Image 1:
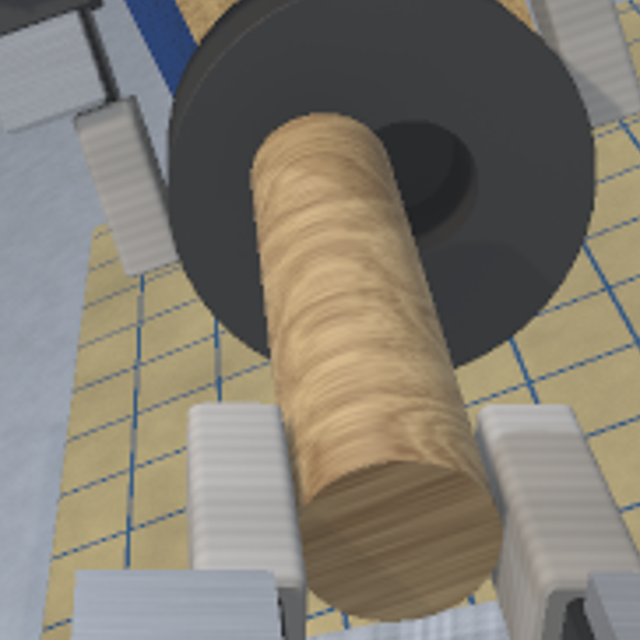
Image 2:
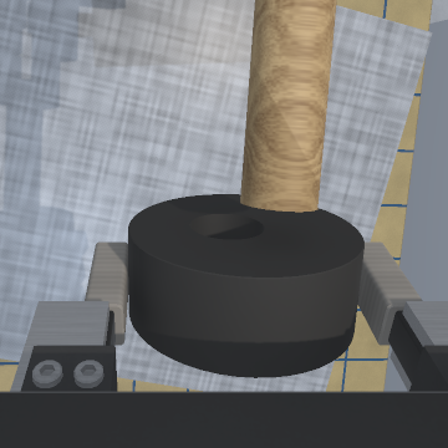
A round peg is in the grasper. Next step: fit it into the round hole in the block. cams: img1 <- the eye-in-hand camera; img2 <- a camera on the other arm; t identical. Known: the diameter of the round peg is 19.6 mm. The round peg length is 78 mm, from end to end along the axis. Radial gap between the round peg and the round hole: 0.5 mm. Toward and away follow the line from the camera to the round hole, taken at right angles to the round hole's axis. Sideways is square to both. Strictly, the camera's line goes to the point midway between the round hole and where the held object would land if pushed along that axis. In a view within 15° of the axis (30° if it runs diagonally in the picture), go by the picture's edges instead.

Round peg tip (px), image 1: (320, 176)
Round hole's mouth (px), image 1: (408, 187)
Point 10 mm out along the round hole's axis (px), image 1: (419, 209)
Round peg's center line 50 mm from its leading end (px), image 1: (362, 376)
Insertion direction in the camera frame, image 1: [0.05, -0.33, 0.94]
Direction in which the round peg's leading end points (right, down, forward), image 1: [0.04, -0.47, 0.88]
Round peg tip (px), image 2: (278, 204)
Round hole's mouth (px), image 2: (226, 225)
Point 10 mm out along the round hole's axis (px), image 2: (228, 191)
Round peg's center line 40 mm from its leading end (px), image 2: (291, 46)
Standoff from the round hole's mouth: 9.2 mm
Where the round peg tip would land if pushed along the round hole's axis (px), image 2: (276, 238)
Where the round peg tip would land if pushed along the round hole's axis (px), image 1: (314, 158)
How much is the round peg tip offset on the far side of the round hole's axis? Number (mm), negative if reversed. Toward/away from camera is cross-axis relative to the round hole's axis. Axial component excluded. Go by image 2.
-6.5
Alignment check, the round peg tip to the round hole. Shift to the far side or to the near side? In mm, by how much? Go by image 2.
Far side, 6.5 mm
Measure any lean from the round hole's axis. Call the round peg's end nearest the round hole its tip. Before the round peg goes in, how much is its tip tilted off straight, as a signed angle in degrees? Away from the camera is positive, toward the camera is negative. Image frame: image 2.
-9°
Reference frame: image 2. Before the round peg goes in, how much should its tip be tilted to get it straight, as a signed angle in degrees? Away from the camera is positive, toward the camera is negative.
+9°
